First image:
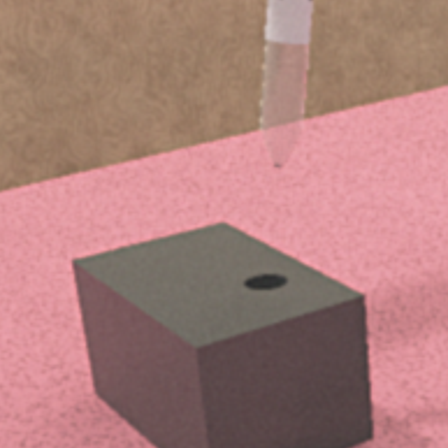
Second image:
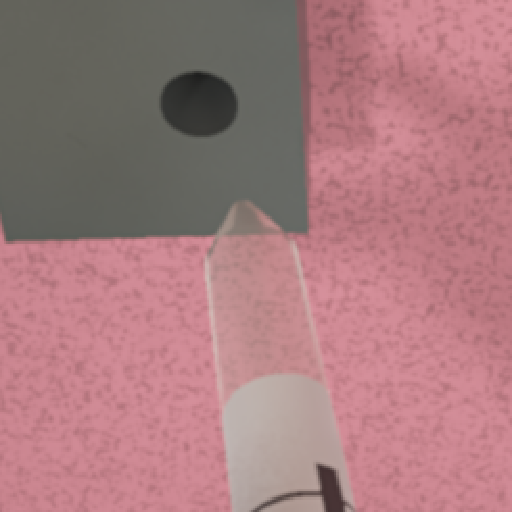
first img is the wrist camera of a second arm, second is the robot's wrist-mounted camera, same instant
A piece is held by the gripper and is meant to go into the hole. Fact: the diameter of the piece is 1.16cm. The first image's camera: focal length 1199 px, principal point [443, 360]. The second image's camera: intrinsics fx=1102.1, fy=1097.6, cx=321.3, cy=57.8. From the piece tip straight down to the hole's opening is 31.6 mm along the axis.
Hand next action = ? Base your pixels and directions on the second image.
Swing the piece's back end 9.6° left, pivoting on its tip. Shift the piece 8 mm left and 5 mm away from the camera. Then slide it straight in.
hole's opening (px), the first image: [265, 282]
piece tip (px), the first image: [278, 166]
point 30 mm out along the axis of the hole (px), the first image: [255, 181]
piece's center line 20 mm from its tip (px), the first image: [283, 95]
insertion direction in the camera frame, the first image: [0.03, 0.90, 0.44]
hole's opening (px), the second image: [199, 104]
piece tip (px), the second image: [242, 209]
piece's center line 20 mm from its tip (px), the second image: [260, 315]
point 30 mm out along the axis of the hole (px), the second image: [177, 222]
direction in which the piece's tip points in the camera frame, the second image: [-0.17, -0.51, 0.85]
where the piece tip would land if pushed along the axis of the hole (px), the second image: [255, 86]
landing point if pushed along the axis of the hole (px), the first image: [287, 271]

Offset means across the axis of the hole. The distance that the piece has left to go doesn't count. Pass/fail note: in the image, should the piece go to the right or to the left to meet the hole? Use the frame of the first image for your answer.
To the left

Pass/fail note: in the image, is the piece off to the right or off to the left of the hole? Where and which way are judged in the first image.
Off to the right
